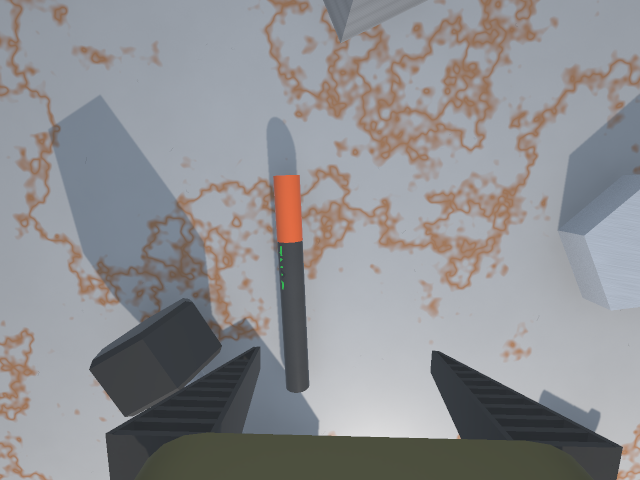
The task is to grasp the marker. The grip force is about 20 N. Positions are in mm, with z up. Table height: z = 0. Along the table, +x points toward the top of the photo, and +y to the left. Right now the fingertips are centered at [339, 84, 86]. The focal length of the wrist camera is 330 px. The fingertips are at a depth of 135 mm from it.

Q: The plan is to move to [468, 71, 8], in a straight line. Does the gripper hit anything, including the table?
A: No

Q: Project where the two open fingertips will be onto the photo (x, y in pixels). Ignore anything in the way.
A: [301, 82] and [422, 84]

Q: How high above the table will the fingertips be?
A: 8 mm

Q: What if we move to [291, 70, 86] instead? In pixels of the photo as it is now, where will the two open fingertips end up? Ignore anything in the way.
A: [296, 459] and [457, 464]

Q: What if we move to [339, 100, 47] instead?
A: [244, 318] and [376, 321]
